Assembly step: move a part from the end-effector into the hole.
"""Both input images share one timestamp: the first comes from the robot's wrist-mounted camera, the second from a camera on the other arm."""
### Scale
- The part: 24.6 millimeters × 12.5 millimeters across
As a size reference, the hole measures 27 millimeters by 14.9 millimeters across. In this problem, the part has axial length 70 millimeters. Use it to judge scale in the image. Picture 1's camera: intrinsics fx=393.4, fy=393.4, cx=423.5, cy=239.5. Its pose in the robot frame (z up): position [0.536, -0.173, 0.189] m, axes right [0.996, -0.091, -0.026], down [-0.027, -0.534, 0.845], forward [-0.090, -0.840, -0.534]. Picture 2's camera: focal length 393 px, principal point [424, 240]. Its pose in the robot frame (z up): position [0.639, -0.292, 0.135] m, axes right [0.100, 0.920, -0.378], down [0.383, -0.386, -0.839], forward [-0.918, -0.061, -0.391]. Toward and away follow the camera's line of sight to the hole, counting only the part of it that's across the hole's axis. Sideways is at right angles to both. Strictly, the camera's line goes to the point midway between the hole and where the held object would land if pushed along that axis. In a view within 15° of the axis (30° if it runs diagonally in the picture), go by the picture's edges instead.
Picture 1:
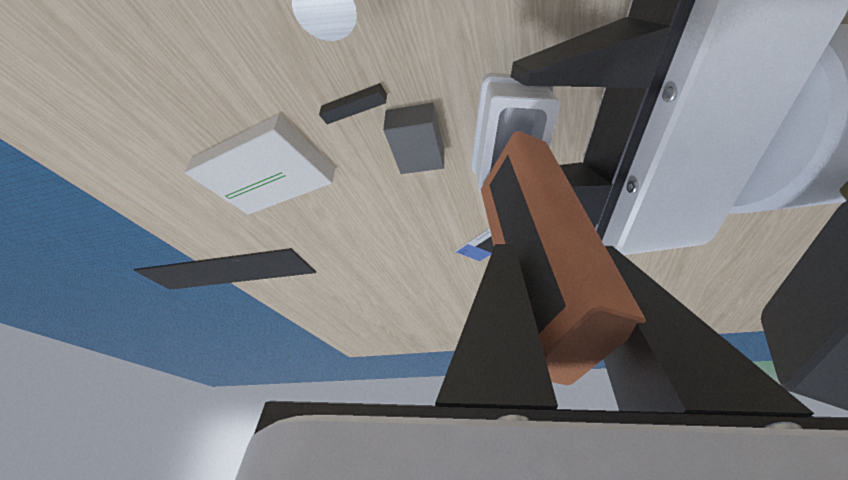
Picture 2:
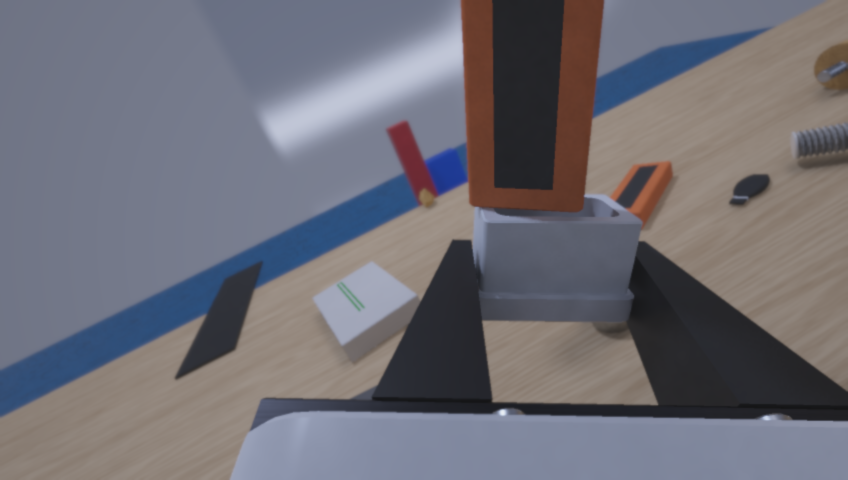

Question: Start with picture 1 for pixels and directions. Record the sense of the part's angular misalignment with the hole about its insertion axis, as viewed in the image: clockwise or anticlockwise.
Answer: clockwise
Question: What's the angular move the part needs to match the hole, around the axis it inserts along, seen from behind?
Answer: 19 degrees counterclockwise
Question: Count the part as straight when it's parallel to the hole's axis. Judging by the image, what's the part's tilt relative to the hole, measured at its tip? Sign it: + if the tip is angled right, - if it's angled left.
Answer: -2°
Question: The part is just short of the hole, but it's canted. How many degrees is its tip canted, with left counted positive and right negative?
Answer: +2°
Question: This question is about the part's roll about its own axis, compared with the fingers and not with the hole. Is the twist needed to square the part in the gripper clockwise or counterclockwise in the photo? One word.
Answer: counterclockwise
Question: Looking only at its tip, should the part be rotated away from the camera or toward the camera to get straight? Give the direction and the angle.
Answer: Away from the camera, 7°
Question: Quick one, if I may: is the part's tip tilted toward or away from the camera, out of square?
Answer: Toward
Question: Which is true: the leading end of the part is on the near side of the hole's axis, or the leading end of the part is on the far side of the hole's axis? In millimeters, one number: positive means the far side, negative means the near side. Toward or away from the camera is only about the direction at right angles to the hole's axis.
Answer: 5.0
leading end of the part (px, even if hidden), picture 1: [512, 168]
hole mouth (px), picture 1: [516, 150]
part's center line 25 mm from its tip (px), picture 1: [529, 213]
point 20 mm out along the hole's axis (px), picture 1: [525, 177]
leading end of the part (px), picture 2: [526, 199]
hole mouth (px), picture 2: [551, 206]
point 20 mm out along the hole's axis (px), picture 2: [562, 115]
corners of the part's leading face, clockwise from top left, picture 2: [481, 188], [581, 192], [580, 212], [470, 206]
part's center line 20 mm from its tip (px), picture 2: [528, 110]
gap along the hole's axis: 1.3 mm
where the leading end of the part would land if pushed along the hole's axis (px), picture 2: [525, 205]
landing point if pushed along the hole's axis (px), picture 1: [511, 166]
